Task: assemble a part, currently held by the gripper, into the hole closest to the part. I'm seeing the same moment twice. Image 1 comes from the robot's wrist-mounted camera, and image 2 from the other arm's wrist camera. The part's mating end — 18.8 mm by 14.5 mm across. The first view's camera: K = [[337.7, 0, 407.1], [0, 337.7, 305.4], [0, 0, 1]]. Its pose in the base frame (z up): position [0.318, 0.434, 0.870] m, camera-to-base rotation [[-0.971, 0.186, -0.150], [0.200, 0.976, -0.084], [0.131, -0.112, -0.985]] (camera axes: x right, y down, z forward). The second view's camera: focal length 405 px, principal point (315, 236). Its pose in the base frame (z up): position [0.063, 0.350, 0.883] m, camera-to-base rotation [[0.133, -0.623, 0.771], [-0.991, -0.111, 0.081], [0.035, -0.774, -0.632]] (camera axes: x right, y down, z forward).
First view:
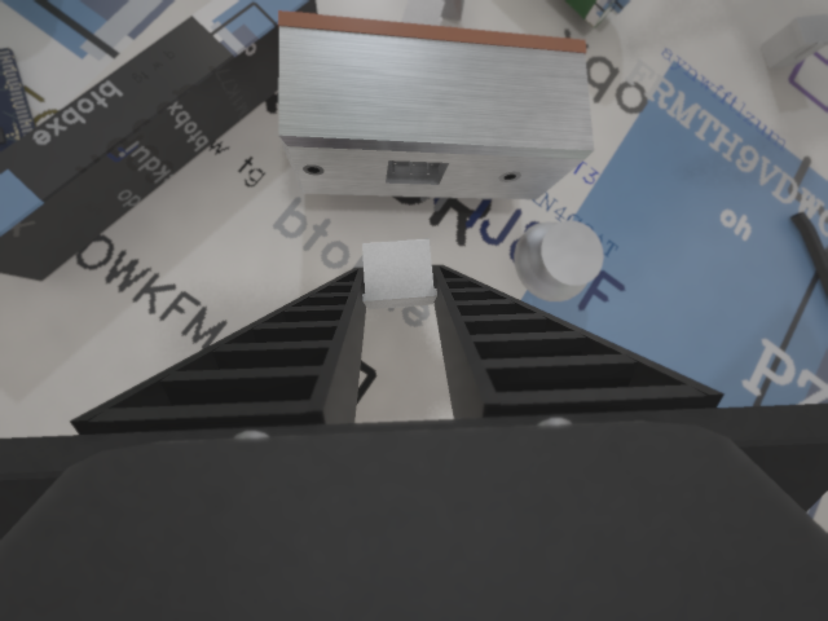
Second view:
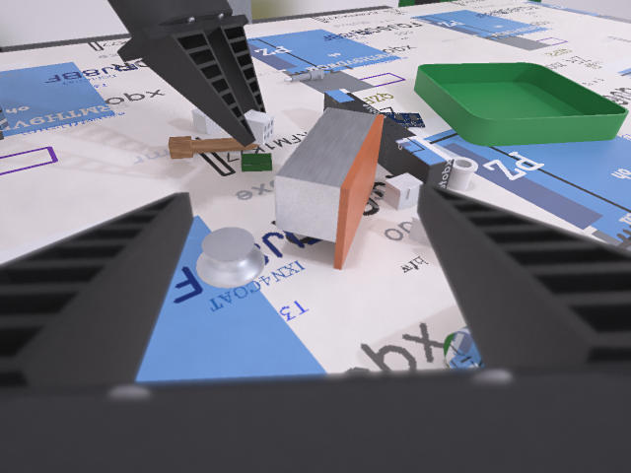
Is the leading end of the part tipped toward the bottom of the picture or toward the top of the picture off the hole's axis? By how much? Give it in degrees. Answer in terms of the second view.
Down, 2 deg
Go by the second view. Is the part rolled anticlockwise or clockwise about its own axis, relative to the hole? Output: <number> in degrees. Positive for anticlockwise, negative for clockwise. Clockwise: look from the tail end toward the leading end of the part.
7
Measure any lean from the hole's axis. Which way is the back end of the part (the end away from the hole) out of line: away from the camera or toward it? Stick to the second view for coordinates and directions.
Toward it
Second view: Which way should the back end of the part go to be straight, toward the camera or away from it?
Away from the camera, by 4°.
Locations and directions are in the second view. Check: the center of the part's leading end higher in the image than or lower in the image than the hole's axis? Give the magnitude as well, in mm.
Higher, 10 mm
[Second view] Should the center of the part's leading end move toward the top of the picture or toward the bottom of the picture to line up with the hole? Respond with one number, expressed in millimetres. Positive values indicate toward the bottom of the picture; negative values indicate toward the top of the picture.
10
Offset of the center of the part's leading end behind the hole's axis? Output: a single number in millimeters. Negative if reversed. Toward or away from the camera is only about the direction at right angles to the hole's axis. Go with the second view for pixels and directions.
4
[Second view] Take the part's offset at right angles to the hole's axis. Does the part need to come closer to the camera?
Yes.
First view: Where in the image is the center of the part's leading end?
(396, 249)
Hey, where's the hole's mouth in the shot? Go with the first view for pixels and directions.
(415, 173)
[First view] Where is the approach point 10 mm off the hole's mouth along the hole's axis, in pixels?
(416, 202)
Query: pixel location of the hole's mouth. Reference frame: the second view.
(306, 153)
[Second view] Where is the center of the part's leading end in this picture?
(269, 130)
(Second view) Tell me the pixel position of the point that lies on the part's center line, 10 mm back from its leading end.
(254, 127)
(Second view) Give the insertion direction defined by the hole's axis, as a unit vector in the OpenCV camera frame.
[0.95, 0.22, -0.21]
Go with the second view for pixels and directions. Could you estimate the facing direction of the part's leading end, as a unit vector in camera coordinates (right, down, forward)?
[0.96, 0.23, -0.14]
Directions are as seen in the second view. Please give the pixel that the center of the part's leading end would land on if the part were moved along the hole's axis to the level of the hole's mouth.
(310, 137)
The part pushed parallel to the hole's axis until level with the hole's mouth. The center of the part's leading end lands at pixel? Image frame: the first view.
(393, 161)
